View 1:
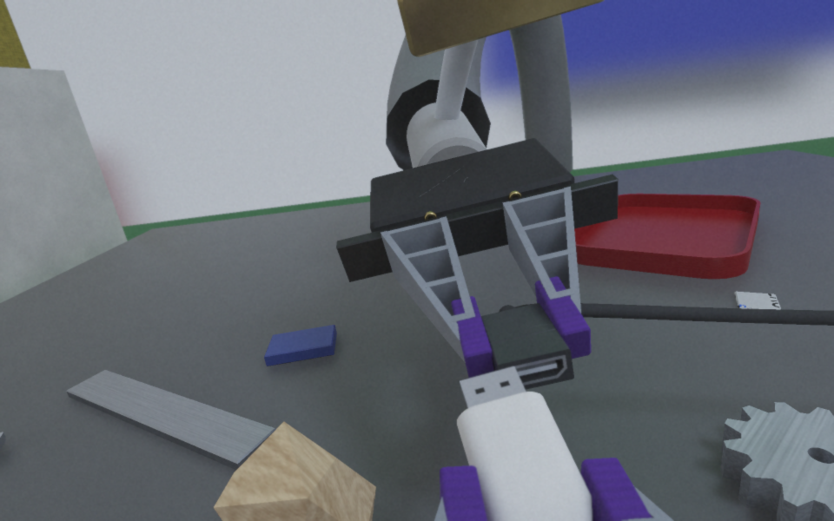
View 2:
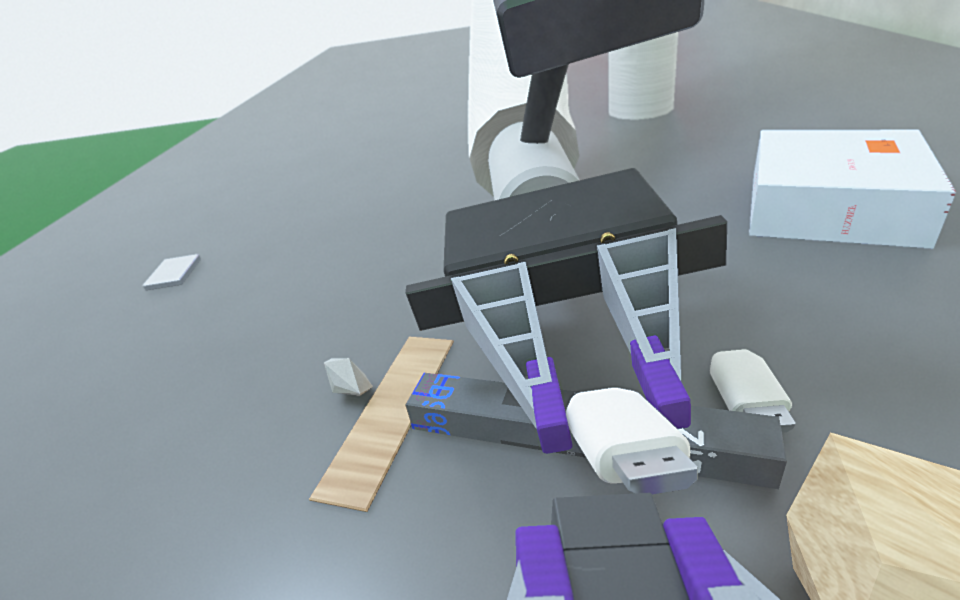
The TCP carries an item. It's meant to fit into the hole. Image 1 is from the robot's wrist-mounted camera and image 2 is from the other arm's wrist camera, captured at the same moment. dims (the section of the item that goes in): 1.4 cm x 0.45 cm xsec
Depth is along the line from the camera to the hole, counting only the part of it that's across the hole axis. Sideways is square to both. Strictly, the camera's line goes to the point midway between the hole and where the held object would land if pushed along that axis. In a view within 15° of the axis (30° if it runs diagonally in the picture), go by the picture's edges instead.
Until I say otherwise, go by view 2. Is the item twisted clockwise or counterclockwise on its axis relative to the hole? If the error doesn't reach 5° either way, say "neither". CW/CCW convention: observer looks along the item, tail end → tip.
neither
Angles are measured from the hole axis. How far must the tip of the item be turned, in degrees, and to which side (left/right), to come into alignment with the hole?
11 degrees, left
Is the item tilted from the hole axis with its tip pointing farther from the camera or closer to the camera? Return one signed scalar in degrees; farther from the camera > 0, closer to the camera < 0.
-18
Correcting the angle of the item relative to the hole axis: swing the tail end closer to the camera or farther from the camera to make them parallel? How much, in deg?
Closer, 18°
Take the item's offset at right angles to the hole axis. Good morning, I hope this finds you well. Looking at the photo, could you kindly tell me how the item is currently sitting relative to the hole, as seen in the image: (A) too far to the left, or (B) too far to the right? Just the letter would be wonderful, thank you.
B
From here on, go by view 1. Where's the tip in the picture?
[487, 378]
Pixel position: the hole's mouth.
[536, 372]
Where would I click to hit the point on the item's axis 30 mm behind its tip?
[535, 502]
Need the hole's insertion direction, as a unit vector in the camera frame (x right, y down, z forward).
[-0.03, -0.35, 0.94]
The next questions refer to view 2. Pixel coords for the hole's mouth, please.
[600, 510]
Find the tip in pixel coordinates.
[663, 483]
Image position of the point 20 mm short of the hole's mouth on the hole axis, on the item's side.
[579, 431]
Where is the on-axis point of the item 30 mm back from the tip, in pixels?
[609, 416]
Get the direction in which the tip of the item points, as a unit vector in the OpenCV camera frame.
[0.11, 0.22, -0.97]
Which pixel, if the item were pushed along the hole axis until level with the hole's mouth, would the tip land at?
[668, 495]
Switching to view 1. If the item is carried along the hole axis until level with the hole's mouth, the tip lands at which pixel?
[485, 371]
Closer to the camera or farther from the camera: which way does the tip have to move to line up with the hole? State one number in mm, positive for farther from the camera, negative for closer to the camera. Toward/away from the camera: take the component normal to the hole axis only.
5.3
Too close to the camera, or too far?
Too close.
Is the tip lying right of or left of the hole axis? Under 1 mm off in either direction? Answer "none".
Left
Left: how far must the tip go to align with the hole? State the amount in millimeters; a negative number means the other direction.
-12.0
